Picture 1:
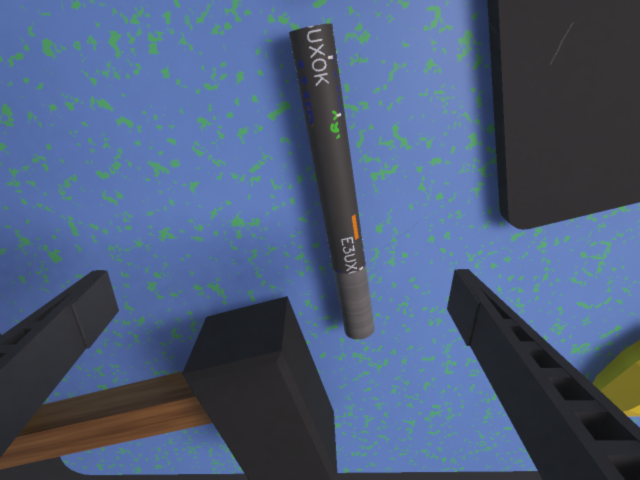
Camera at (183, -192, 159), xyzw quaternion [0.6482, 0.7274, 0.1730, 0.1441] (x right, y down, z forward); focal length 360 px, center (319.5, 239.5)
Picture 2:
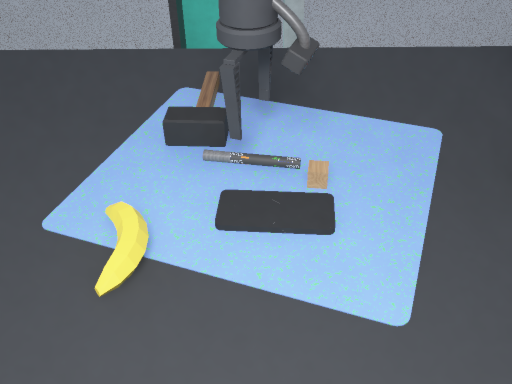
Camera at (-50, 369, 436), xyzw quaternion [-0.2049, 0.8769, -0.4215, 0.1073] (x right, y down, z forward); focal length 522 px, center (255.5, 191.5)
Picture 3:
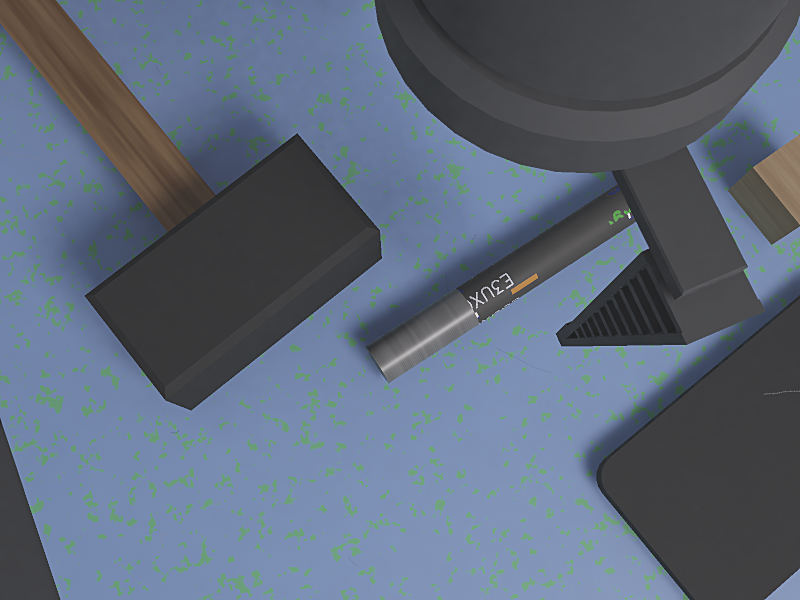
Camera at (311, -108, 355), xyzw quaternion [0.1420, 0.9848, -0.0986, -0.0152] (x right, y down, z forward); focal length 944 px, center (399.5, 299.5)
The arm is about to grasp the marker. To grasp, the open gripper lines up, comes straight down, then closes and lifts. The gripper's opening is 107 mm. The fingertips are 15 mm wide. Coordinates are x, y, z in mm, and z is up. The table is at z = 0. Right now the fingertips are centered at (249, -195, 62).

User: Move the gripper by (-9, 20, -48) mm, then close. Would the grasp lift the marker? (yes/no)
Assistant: no
